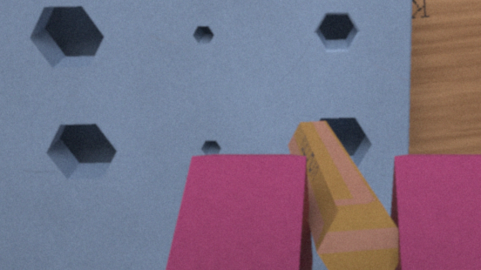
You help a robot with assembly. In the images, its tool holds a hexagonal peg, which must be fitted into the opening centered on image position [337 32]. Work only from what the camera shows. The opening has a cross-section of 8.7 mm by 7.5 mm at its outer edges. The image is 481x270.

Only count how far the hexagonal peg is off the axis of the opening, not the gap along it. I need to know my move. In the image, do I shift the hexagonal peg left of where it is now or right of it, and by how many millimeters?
Right of it, 5.6 mm

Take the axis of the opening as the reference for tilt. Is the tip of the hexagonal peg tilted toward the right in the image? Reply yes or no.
no

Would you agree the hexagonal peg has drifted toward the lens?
No

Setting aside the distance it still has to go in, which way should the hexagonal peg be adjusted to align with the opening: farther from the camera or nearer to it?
Nearer

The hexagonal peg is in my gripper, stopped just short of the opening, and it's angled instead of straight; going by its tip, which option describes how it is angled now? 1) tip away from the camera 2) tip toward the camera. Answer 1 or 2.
1

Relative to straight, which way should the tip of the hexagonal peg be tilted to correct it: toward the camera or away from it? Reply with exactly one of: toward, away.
toward

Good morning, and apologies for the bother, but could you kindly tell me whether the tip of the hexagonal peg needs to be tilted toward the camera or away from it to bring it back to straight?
Toward
